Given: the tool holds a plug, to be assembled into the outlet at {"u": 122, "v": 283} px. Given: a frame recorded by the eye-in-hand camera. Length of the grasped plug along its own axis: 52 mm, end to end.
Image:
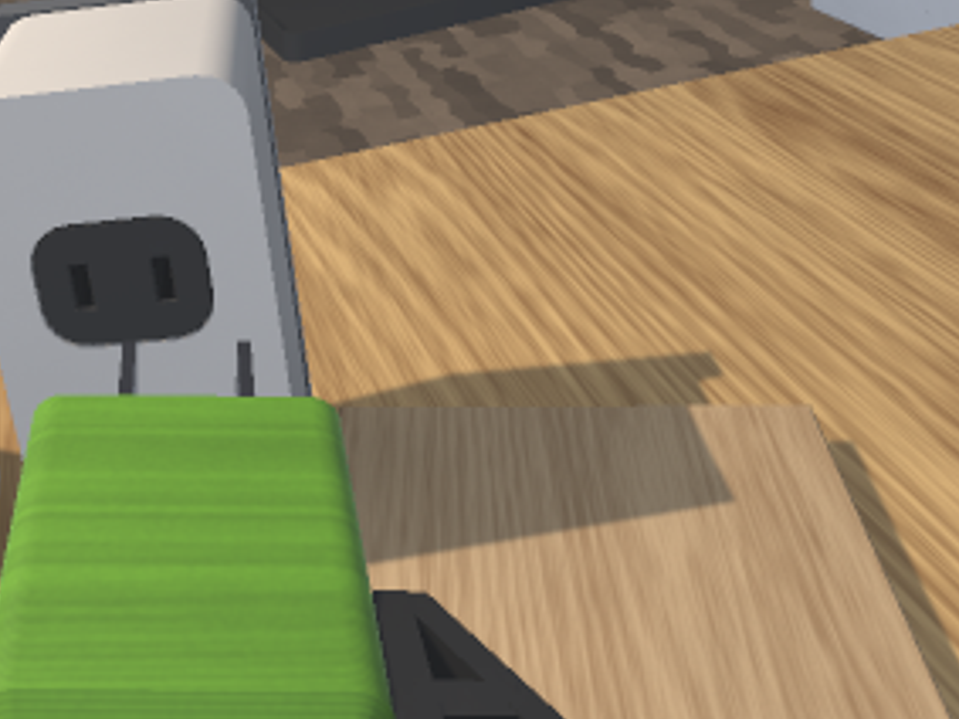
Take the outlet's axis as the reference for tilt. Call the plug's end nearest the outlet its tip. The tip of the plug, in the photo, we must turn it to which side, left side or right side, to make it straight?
right

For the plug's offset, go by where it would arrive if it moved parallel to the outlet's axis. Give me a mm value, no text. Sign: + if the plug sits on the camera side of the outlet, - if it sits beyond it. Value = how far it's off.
19.0

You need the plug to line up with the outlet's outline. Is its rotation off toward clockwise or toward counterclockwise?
It's off toward clockwise.

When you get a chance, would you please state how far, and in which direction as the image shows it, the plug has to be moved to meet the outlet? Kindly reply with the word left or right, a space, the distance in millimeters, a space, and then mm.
left 10.0 mm
